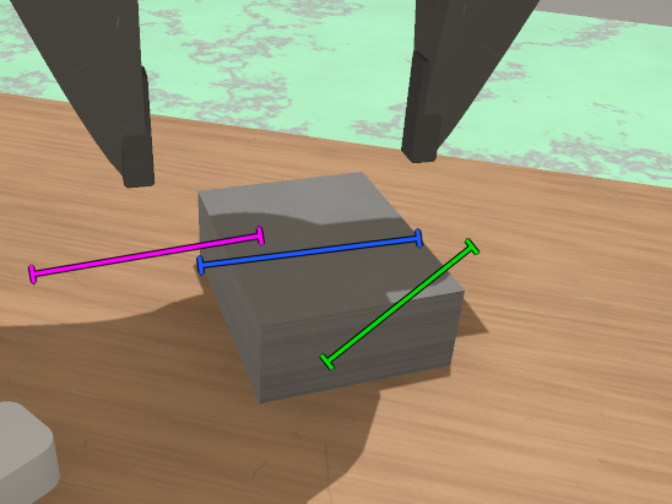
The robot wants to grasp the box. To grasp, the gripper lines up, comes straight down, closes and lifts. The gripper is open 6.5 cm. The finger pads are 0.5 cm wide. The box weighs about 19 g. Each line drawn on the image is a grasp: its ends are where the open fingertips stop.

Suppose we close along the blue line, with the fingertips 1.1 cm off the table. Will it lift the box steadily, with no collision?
Yes
